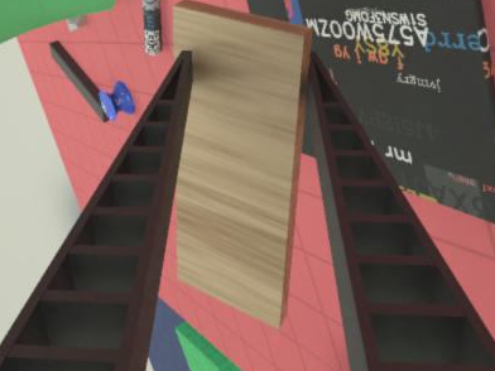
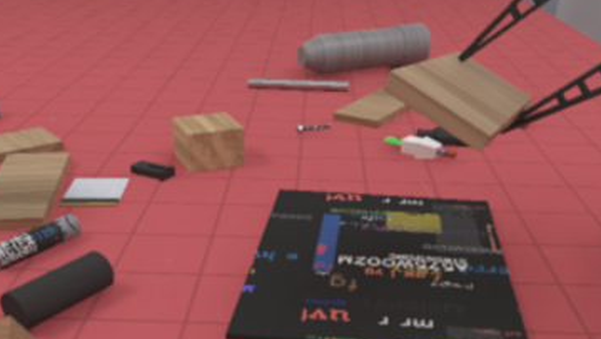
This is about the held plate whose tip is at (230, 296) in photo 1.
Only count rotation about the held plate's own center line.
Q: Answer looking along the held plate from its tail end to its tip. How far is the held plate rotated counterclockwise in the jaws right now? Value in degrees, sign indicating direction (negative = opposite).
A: -26
